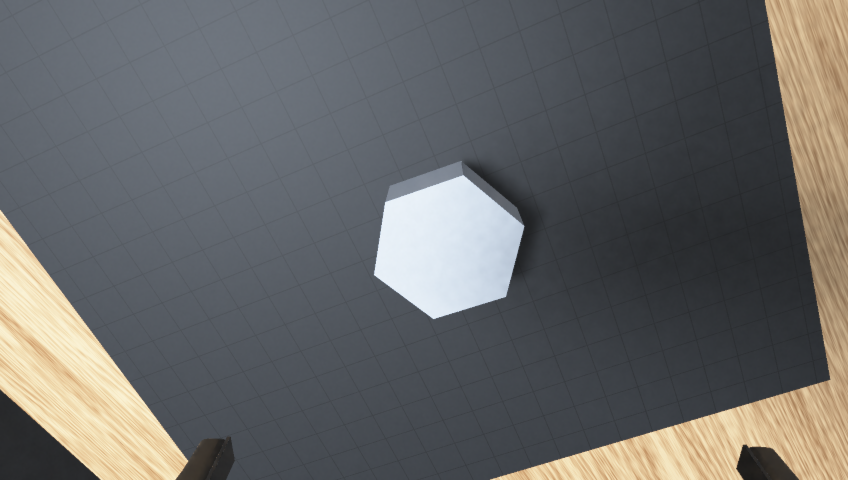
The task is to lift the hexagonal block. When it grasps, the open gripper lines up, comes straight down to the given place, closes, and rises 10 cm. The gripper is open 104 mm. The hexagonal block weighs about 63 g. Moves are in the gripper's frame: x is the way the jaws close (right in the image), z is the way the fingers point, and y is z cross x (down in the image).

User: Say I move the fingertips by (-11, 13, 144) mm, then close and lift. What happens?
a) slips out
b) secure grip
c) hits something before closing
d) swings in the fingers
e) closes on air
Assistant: b

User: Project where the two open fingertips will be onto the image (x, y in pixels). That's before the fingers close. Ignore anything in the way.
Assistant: (320, 240) and (547, 241)
